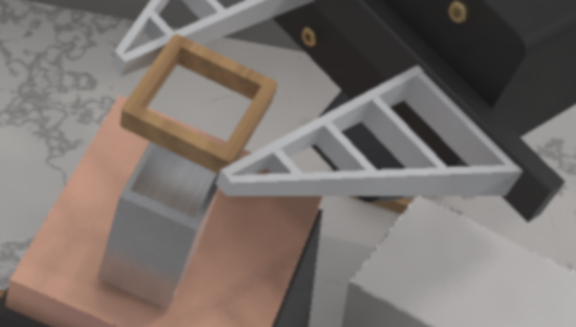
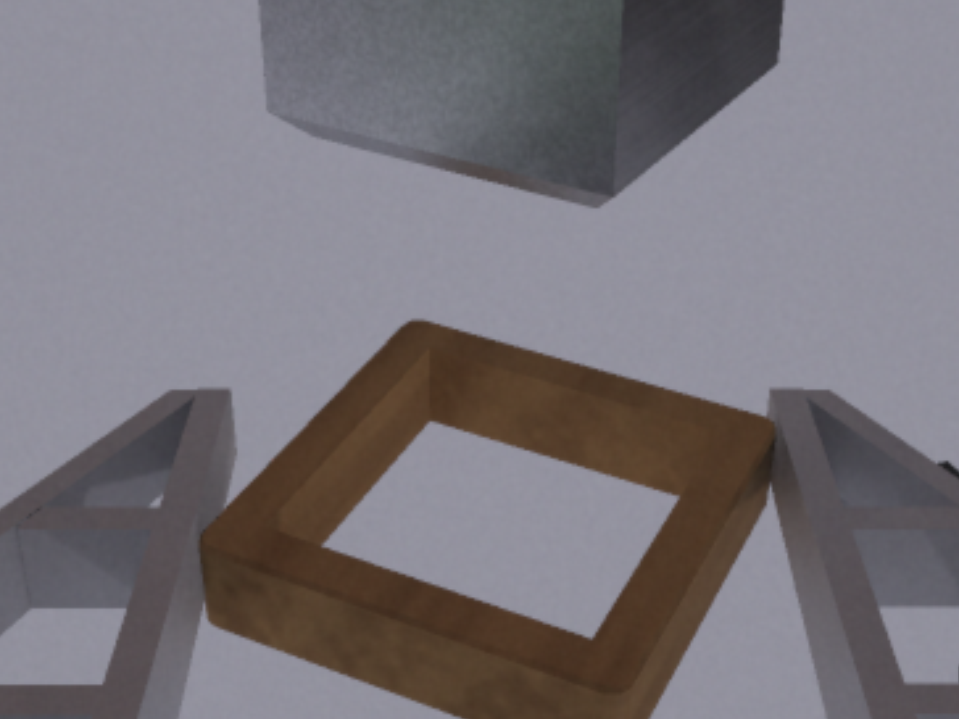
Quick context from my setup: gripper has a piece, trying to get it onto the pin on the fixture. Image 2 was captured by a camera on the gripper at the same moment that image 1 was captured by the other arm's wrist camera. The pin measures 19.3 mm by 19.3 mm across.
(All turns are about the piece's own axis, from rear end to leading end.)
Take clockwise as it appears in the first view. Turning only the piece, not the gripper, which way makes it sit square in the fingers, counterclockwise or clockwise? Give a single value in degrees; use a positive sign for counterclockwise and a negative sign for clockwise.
-26
